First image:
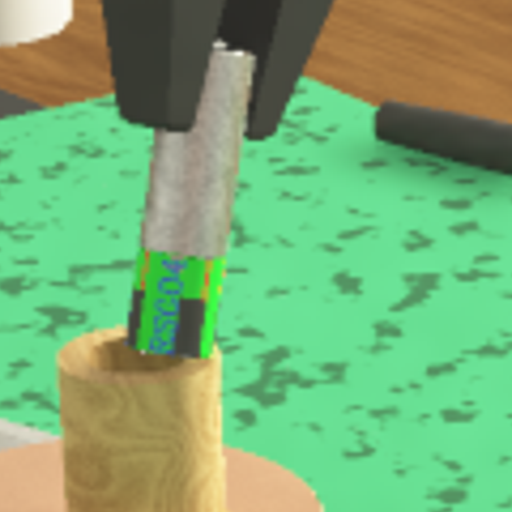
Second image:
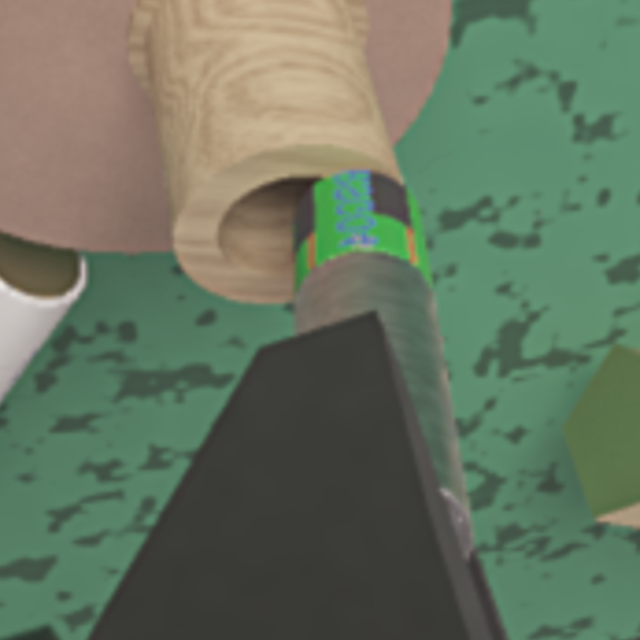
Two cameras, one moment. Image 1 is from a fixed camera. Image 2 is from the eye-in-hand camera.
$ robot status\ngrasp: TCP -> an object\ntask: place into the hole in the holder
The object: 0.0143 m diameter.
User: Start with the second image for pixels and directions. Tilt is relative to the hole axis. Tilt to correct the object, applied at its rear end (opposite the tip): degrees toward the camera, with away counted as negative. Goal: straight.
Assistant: -18.6°

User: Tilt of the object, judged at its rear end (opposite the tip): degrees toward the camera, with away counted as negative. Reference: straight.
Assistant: 18.6°

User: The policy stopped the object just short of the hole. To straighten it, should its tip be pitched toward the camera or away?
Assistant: Its tip should be pitched toward the camera.

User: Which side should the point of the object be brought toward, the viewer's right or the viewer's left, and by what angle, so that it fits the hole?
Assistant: The viewer's left, 5.7°

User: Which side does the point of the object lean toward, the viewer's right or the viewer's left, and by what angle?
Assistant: The viewer's right, 5.7°

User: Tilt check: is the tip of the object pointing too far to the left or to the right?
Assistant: right

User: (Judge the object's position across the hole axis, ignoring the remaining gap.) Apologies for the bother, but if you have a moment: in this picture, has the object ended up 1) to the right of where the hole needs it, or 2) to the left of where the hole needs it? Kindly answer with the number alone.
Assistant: 1
